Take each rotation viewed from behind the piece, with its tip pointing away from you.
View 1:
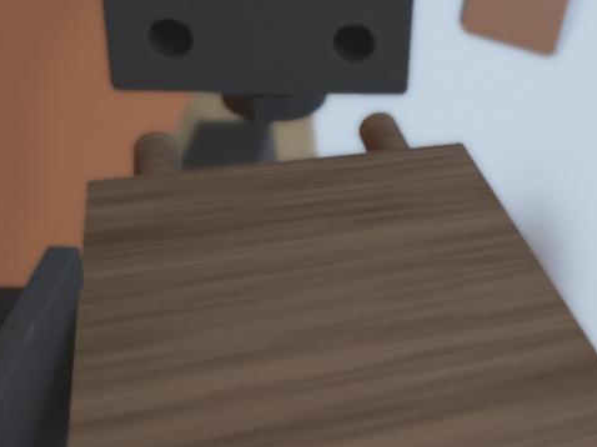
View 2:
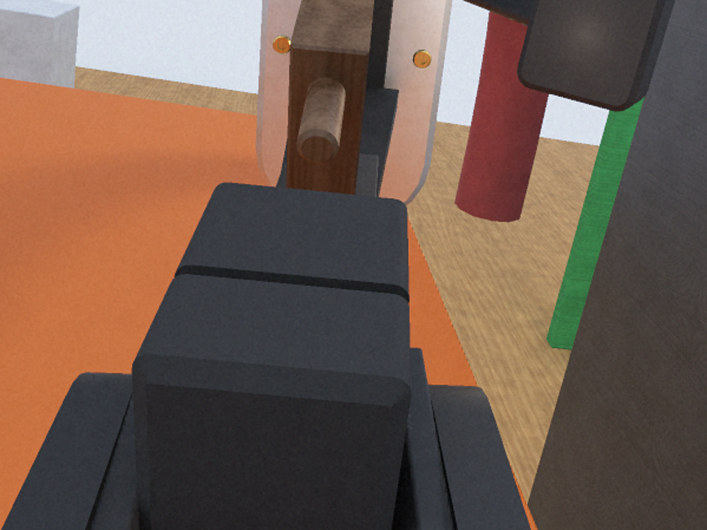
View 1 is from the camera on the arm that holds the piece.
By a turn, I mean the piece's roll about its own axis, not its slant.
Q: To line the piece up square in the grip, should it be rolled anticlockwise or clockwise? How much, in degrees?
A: 0°
